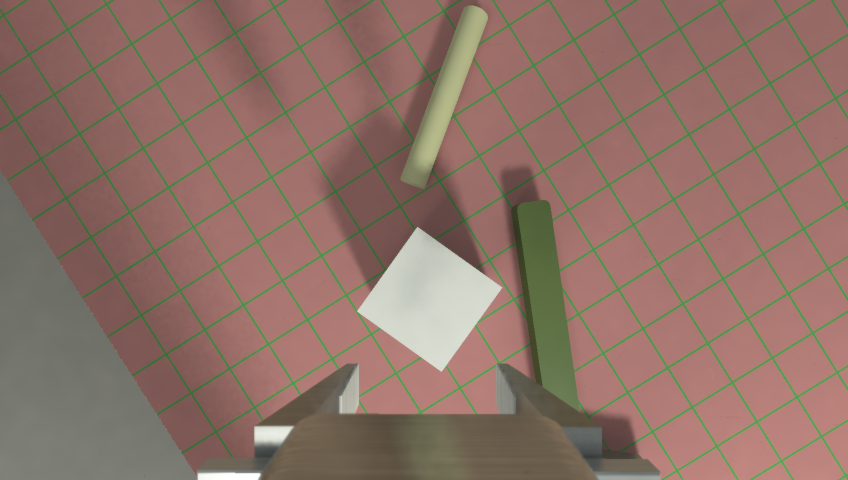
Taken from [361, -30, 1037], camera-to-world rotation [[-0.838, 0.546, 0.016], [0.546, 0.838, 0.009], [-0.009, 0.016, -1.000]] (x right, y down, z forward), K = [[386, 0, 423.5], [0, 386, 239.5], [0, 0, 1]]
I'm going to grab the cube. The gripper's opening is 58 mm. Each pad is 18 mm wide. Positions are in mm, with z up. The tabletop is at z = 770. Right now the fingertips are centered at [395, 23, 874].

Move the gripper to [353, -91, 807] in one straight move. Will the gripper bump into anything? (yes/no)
no

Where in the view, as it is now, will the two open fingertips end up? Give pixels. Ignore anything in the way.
[333, 140] and [430, 140]

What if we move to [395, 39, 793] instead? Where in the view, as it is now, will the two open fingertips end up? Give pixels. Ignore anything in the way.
[395, 354] and [487, 355]

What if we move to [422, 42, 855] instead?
[340, 431] and [462, 432]

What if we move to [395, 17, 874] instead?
[351, 371] and [488, 371]

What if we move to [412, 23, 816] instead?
[352, 360] and [453, 360]

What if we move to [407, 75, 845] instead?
[407, 459] and [523, 459]

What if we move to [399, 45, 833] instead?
[389, 390] and [499, 390]
